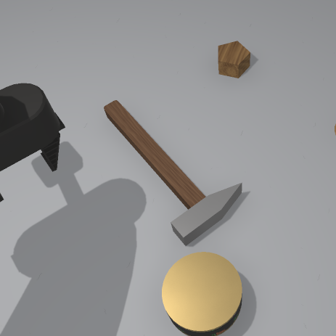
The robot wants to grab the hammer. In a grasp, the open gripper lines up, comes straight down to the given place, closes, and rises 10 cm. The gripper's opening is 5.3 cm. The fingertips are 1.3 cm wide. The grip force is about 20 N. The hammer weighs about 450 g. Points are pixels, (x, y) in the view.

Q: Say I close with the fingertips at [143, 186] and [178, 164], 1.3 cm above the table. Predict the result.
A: It swings in the fingers, since they grip too far from its center of mass.
